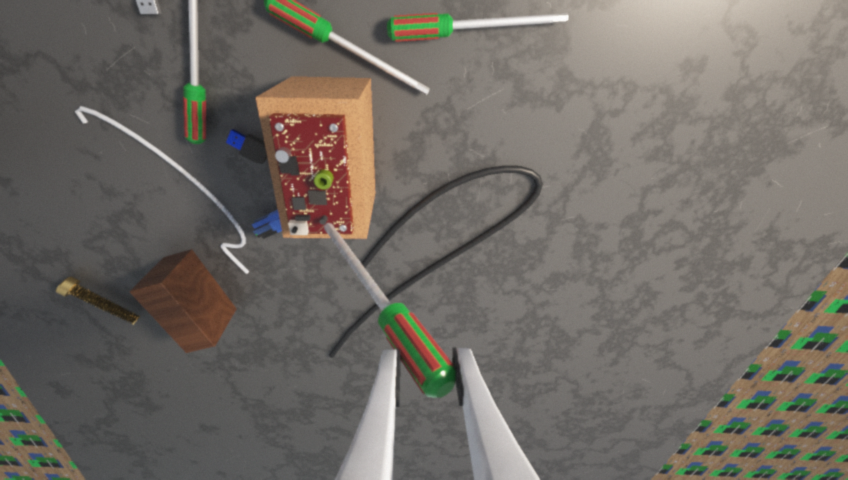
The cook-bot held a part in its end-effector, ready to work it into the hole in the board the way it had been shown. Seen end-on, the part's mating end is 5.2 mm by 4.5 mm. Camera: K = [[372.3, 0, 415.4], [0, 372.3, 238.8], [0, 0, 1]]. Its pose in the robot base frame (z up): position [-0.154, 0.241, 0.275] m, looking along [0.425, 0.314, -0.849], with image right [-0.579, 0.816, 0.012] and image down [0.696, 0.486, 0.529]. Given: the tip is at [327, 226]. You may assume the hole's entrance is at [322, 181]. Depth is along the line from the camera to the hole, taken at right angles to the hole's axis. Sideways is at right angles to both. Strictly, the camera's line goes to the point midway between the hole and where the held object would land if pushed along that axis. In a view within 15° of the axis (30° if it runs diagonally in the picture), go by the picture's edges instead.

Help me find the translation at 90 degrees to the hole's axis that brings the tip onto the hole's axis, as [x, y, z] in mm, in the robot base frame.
[-14.9, -15.3, 0.0]
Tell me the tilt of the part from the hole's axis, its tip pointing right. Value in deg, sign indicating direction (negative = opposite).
-28.7
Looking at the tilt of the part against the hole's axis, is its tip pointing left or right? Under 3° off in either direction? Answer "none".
Left
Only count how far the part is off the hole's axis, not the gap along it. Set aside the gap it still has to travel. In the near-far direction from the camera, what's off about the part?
It's too far from the camera.
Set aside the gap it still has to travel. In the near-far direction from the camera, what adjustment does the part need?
Move it nearer the camera.
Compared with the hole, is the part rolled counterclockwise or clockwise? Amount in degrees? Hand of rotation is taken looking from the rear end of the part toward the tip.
Can't tell exactly from this view: somewhere between 16.0° clockwise and 15.0° counterclockwise. A closer look or another angle would help.
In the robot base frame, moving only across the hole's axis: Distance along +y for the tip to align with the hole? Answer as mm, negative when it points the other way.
-15.3
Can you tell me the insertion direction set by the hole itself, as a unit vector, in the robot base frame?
[0.00, 0.00, -1.00]
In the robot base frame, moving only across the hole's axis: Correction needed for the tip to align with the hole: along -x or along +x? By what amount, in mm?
-x, 14.9 mm
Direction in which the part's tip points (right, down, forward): [-0.51, -0.51, 0.69]
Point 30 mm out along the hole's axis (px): [311, 204]
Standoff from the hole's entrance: 17.1 mm
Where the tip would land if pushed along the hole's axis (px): [333, 212]
